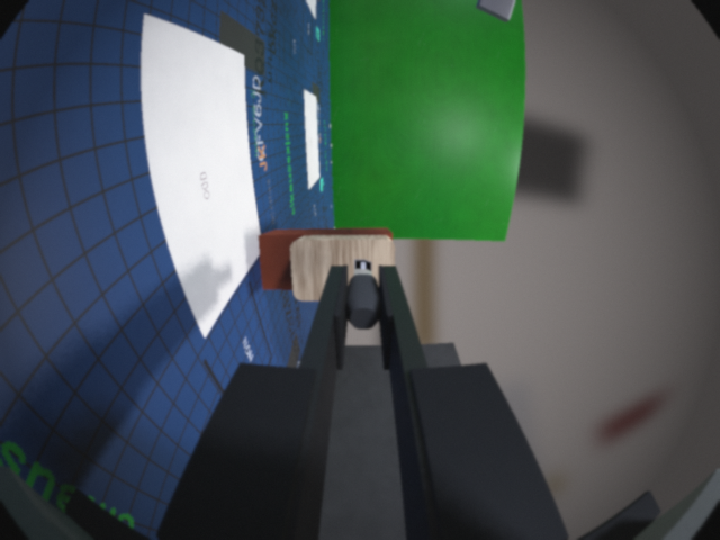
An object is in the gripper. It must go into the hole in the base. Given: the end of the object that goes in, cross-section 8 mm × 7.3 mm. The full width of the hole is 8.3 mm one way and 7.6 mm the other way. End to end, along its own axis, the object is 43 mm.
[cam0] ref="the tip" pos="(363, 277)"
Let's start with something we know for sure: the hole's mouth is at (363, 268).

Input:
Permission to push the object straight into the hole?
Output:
Yes. It's lined up and straight, so push it straight in.

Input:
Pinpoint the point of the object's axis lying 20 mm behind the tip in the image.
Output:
(363, 292)

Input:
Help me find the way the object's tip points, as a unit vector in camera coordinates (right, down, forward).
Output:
[0.01, -0.25, 0.97]

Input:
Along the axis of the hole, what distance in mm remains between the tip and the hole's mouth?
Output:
Can't tell exactly when looking along the axis: roughly 11 to 25 mm. A look from the side would help.

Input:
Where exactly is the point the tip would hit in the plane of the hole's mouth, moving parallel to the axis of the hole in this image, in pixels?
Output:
(363, 268)
